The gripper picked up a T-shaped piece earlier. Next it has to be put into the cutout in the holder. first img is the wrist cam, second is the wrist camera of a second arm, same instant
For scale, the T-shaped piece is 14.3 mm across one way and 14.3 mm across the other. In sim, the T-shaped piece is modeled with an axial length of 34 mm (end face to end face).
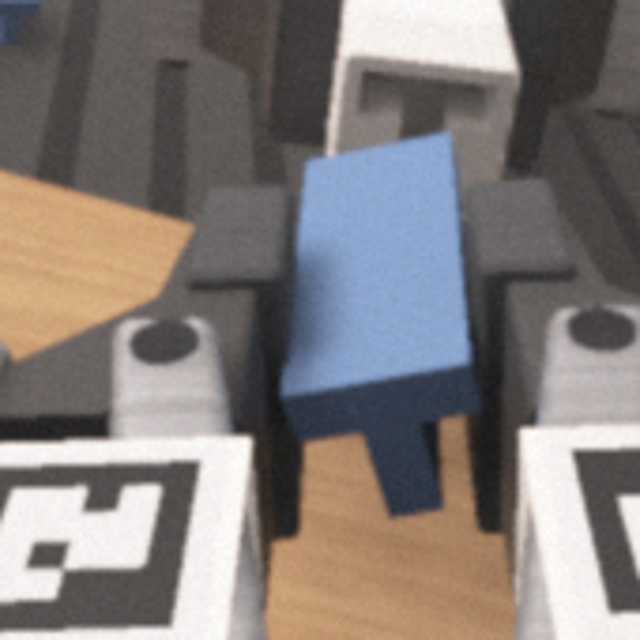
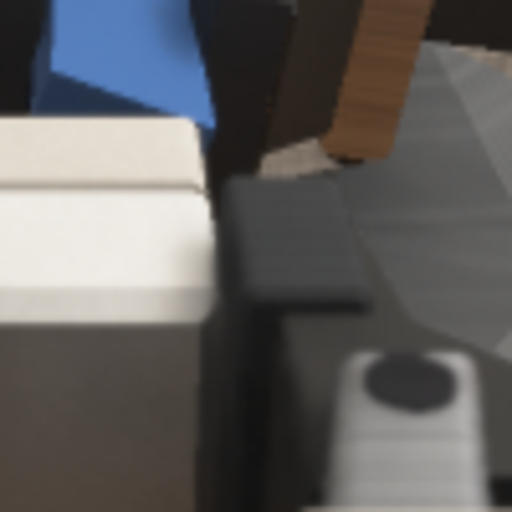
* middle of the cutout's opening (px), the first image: (420, 139)
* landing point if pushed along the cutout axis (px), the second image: (105, 248)
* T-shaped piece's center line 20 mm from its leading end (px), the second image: (99, 88)

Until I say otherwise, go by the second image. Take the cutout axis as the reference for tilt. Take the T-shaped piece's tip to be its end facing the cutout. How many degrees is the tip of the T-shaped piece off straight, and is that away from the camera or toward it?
3°, toward the camera

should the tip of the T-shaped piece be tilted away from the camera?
yes
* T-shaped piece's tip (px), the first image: (394, 206)

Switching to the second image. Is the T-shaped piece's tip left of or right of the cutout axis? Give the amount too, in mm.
2.8 mm right

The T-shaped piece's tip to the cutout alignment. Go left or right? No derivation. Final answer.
left
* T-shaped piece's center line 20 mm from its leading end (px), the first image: (395, 334)
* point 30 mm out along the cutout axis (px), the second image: (67, 70)
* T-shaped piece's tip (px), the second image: (102, 175)

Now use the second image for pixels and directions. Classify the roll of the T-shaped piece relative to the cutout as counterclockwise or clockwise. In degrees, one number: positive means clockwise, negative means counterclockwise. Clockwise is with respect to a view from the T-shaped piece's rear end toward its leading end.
-21
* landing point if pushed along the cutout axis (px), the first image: (392, 150)

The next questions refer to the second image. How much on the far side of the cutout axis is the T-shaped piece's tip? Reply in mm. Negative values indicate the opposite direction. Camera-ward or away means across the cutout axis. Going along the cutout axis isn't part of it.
1.8

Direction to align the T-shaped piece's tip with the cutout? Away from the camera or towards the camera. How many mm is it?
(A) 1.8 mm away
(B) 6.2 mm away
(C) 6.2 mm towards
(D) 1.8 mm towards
D

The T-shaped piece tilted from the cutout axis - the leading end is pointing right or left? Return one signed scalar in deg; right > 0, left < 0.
0
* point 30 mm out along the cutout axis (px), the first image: (433, 297)
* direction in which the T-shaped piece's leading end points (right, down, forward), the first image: [0.00, -0.49, 0.87]
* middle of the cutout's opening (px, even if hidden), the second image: (67, 228)

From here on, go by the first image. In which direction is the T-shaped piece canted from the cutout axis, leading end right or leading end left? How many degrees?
1° right
